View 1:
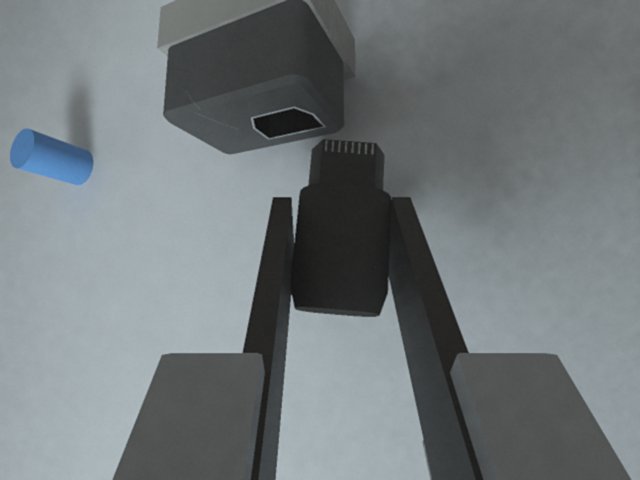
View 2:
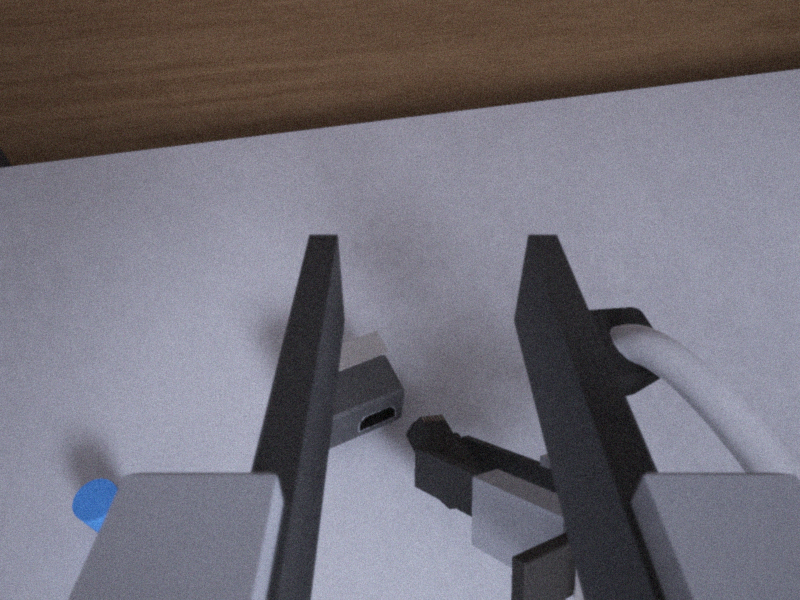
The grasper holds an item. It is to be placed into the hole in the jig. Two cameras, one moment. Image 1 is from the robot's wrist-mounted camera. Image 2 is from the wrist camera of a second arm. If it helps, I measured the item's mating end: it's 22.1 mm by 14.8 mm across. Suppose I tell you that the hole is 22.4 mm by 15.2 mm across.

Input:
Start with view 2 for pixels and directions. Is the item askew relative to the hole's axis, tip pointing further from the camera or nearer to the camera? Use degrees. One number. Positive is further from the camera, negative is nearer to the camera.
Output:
8
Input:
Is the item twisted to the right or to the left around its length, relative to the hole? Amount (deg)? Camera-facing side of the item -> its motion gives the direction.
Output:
Right, 25°
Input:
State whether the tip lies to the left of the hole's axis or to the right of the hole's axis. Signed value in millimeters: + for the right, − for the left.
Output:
22.9
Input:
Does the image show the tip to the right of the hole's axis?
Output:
Yes
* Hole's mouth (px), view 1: (284, 123)
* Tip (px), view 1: (347, 153)
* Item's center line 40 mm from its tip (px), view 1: (338, 282)
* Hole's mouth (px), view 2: (377, 417)
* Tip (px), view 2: (426, 424)
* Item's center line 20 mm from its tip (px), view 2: (442, 452)
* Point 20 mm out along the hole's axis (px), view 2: (392, 448)
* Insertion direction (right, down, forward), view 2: [-0.44, -0.72, 0.54]
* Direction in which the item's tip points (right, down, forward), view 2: [-0.41, -0.64, 0.65]
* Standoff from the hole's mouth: 15.6 mm
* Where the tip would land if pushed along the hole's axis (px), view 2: (413, 401)
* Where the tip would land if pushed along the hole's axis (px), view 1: (347, 106)
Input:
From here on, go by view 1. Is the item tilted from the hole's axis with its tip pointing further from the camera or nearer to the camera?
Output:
Further
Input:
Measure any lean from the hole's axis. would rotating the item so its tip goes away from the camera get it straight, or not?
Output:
no
